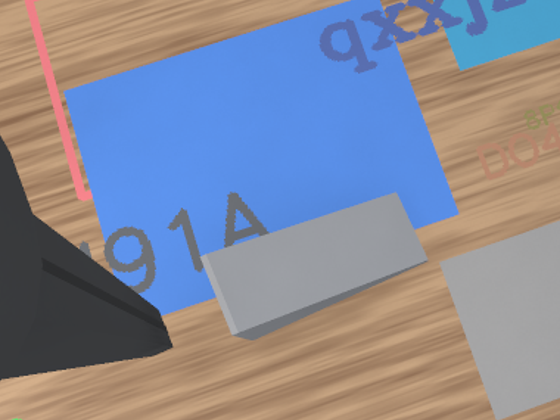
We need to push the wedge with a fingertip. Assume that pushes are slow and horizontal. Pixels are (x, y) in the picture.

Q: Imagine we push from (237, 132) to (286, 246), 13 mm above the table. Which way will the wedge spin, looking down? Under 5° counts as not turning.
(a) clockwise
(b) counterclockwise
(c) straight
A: c

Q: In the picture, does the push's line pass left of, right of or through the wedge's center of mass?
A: Through it

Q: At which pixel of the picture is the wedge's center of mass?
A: (298, 272)

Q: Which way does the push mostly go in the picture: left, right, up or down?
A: down
